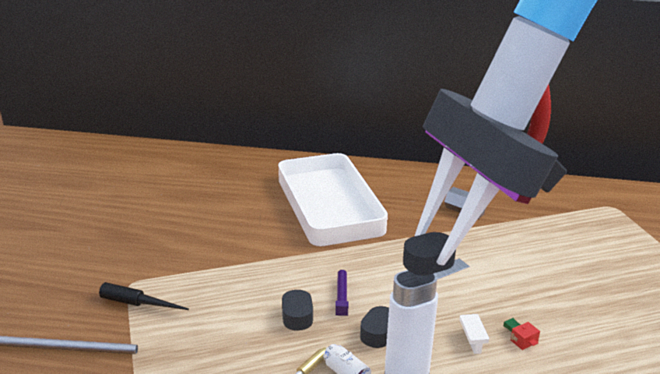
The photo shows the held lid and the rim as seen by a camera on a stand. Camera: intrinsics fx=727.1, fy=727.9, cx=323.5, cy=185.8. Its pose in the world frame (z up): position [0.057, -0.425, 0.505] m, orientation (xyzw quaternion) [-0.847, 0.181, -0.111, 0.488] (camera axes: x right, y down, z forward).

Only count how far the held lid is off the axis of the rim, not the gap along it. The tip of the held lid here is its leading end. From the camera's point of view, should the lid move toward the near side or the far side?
Toward the far side.
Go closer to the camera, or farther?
Farther.
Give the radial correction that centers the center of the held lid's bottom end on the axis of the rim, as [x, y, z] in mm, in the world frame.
[-5.5, 8.1, 0.0]
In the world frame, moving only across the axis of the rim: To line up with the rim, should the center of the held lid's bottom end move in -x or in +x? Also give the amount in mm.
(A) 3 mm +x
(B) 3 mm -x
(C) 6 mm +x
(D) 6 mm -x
D
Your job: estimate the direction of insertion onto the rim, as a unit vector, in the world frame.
[0.00, 0.00, -1.00]
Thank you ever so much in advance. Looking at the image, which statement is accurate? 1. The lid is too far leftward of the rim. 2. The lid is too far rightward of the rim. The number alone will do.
2
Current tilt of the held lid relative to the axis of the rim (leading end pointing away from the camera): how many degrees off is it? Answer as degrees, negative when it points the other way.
0
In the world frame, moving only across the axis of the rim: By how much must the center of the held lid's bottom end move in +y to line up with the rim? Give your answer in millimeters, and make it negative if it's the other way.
8
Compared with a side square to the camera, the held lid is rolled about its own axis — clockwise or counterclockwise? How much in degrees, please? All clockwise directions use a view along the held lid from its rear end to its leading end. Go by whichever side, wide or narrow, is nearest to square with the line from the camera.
35° counterclockwise
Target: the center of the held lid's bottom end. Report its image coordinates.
(428, 262)
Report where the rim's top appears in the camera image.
(415, 277)
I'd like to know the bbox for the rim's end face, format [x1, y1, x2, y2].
[393, 266, 437, 288]
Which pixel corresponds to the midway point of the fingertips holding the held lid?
(428, 252)
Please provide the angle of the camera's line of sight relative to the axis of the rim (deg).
53
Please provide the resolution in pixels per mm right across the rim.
1.2
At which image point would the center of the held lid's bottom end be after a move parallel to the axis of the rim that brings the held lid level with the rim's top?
(426, 281)
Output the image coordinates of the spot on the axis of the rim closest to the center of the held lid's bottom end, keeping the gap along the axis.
(417, 258)
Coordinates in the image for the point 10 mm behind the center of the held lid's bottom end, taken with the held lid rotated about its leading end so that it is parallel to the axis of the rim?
(429, 252)
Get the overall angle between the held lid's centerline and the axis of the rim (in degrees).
0
